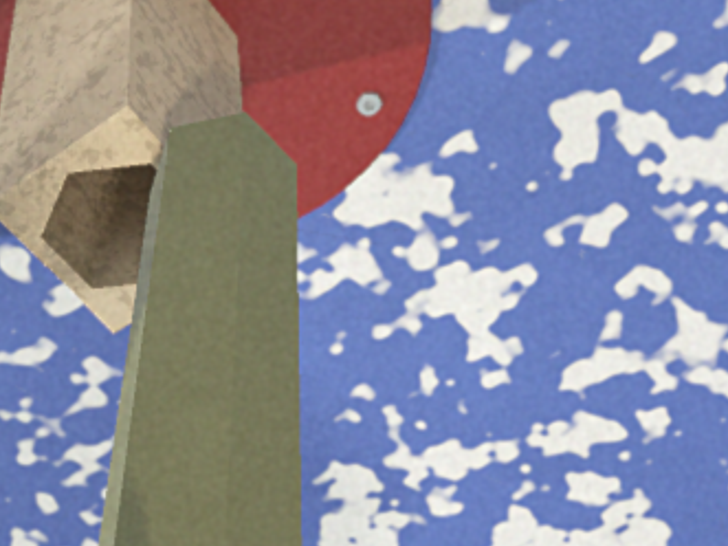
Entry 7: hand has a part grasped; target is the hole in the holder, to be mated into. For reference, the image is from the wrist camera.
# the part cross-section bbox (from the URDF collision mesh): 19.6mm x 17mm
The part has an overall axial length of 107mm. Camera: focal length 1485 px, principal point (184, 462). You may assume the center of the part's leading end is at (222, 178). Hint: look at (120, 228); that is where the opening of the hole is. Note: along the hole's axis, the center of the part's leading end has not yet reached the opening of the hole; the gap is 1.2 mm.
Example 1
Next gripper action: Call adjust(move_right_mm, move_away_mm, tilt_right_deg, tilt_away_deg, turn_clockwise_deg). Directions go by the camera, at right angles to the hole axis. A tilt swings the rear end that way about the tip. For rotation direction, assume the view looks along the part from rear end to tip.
adjust(-13.7, 8.4, 4, 5, 7)
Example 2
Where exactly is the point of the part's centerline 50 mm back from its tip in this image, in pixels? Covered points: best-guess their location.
(207, 404)
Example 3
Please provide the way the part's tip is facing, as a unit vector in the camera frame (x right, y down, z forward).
[0.05, -0.62, 0.78]
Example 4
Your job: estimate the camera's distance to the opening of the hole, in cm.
20.3 cm
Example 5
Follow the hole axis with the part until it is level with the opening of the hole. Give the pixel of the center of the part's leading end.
(222, 173)
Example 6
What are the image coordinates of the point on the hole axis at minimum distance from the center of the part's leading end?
(120, 233)
